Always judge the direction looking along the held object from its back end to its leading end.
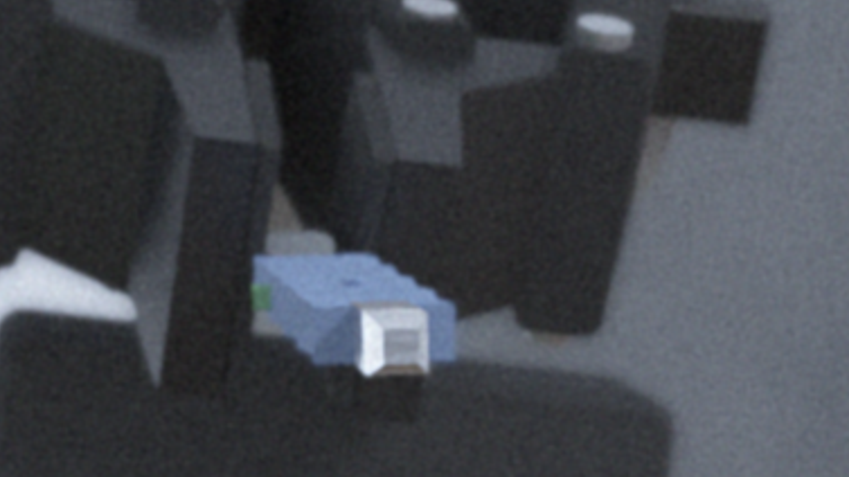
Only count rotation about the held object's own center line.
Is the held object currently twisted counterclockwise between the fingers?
no
